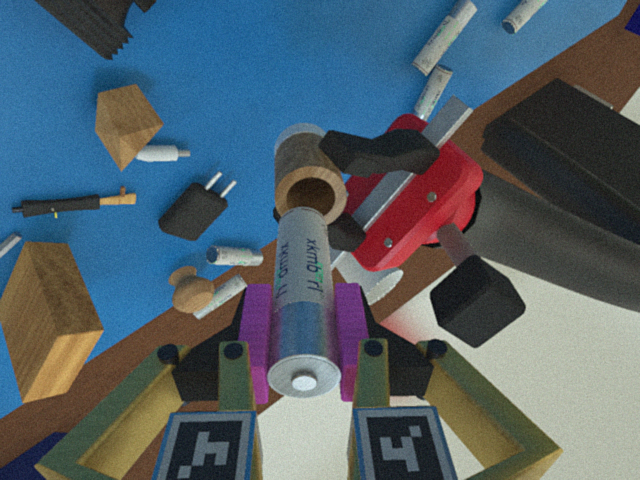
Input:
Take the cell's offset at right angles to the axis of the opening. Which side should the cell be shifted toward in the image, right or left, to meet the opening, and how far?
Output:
Right, 4.5 mm

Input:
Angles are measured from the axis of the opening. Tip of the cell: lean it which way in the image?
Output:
Left

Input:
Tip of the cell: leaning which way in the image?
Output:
Right

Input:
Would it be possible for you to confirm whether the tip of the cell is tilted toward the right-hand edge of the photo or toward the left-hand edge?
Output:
It is tilted toward the right-hand edge.

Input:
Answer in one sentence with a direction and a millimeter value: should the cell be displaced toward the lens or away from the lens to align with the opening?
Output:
It should be displaced 6.6 mm toward the lens.
